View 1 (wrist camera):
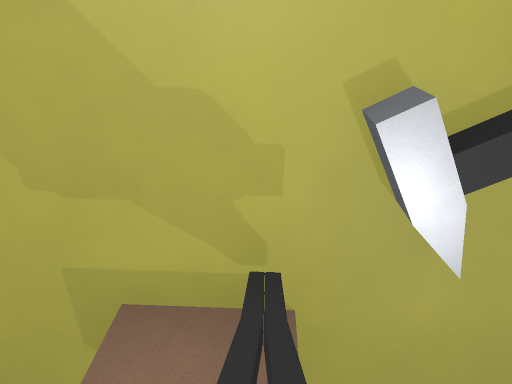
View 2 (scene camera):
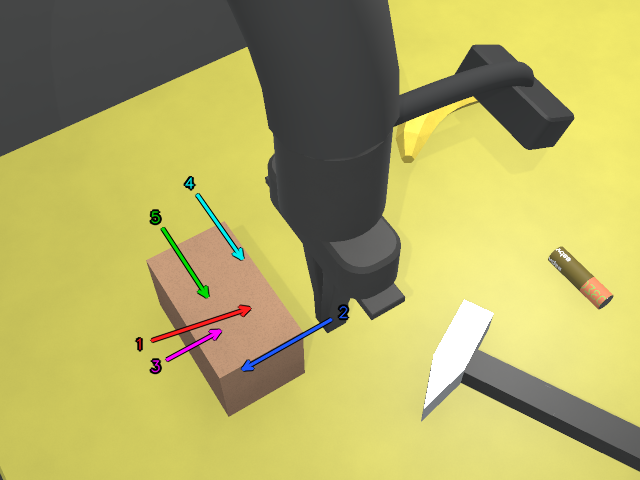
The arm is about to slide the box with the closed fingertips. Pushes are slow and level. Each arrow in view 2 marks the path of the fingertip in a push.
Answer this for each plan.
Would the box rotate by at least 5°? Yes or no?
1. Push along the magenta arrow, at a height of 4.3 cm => Yes
